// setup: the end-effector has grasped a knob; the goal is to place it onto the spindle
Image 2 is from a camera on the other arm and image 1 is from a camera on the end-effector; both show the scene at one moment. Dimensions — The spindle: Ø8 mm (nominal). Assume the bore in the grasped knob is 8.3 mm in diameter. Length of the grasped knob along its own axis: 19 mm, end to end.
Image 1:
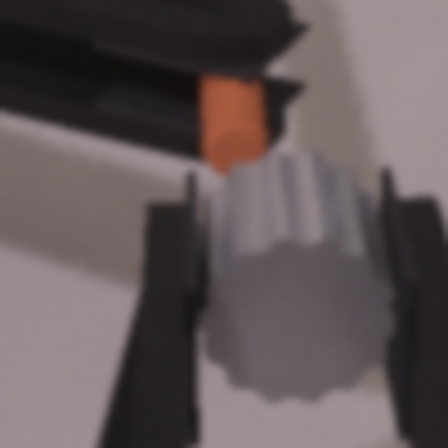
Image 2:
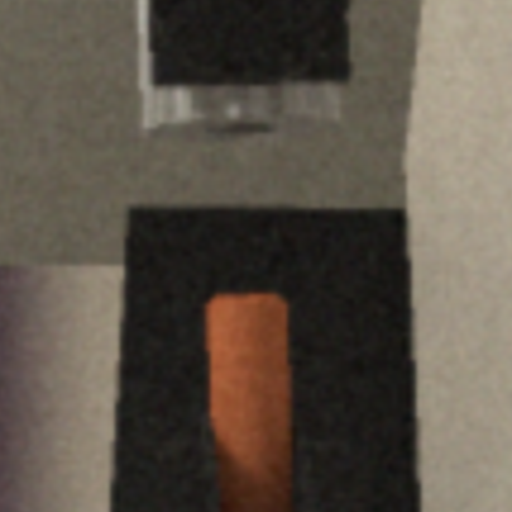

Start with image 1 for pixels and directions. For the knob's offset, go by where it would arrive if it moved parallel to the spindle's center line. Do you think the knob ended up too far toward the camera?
No
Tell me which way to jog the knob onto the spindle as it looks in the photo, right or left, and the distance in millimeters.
Left, 5.4 millimeters
